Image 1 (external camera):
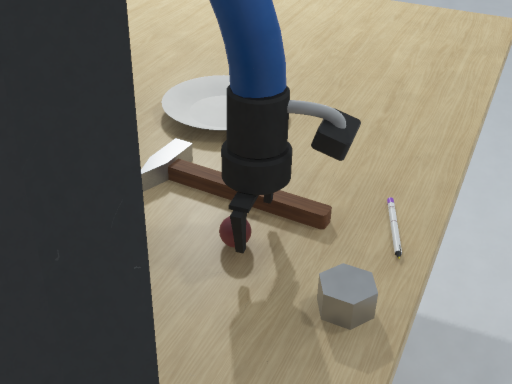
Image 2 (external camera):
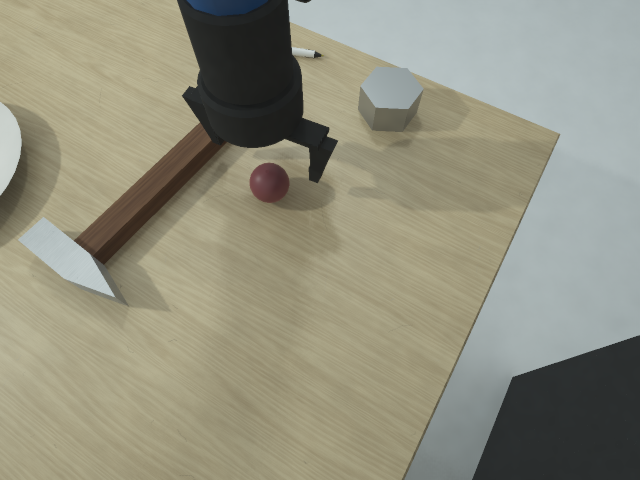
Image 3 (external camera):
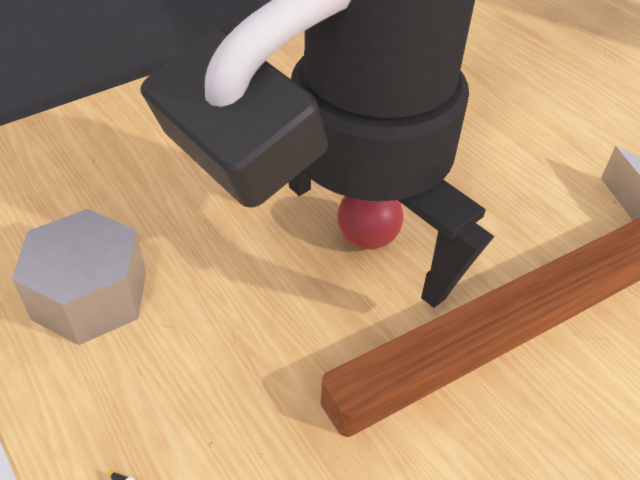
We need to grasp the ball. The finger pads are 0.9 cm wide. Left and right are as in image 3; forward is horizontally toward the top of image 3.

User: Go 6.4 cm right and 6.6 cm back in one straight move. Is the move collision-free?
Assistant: No.
